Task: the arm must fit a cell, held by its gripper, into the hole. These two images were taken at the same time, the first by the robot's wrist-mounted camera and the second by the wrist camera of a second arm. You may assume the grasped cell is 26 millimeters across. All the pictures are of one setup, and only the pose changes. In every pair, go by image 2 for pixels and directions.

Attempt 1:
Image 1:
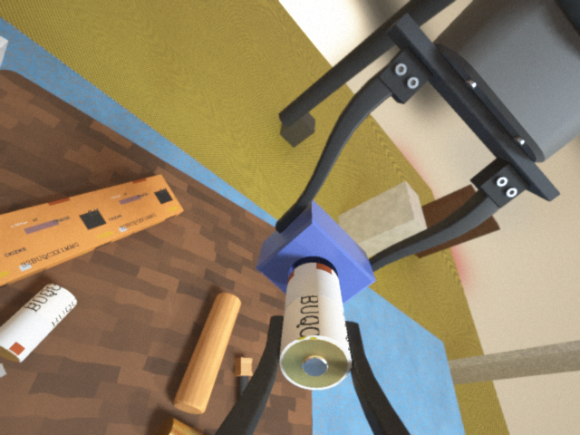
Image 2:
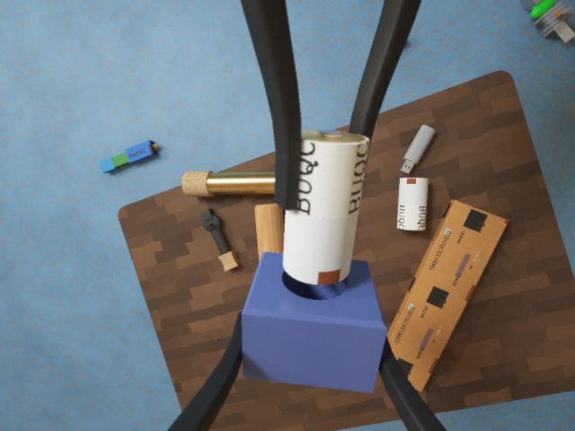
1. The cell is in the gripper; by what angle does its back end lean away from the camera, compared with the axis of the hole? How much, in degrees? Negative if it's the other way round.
0.0
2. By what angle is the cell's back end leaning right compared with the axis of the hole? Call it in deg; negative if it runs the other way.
0.0
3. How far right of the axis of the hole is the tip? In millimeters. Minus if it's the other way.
0.0
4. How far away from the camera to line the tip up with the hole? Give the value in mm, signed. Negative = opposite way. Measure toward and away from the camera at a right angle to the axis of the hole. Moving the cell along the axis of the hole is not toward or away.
0.0
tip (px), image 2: x=316, y=265
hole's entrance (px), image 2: x=314, y=278
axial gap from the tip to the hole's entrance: 6.2 mm

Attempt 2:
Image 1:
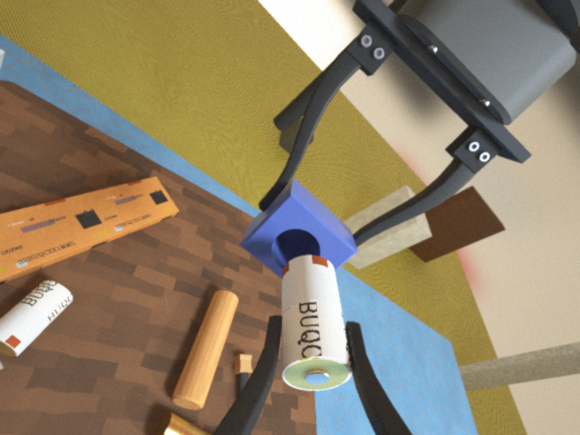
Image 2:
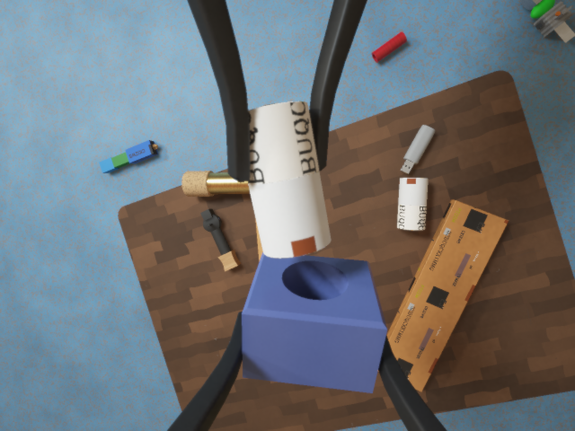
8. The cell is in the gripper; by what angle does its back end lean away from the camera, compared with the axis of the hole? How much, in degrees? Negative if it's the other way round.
10.6
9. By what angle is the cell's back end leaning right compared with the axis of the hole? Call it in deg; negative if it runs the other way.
-14.8
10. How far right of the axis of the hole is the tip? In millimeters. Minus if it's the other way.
-7.9
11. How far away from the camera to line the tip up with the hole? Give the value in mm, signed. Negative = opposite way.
1.2
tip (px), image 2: x=297, y=245
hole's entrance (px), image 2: x=314, y=278
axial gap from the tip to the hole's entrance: 14.9 mm
